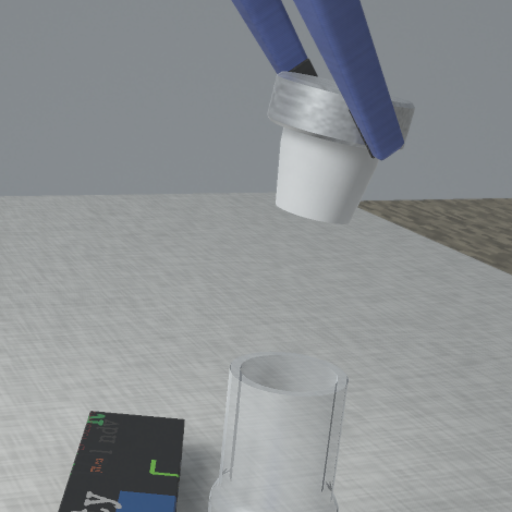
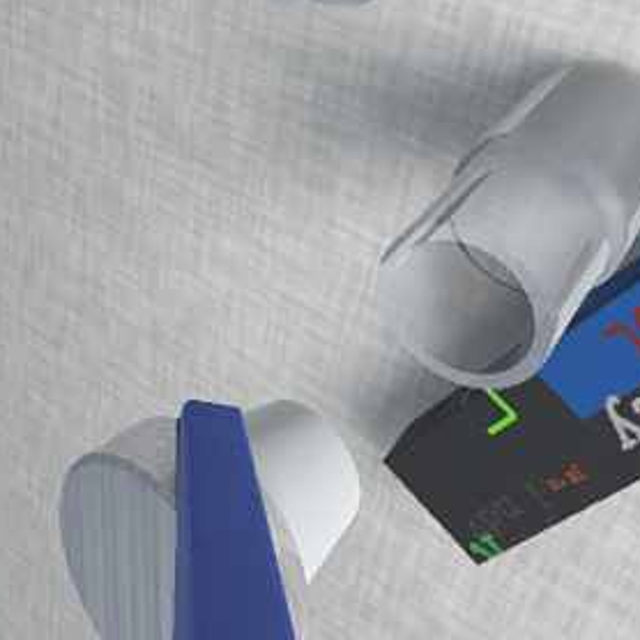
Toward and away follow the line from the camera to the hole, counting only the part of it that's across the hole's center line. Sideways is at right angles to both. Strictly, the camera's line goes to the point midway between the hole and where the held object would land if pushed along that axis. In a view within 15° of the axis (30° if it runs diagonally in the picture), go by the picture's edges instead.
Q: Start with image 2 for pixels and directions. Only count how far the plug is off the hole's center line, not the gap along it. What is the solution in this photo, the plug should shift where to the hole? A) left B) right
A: B

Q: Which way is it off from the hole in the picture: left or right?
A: Left

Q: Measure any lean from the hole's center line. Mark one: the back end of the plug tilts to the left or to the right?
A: left

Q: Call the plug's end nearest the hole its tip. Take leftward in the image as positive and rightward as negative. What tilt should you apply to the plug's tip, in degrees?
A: 9°

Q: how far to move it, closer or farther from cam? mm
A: closer, 8.7 mm
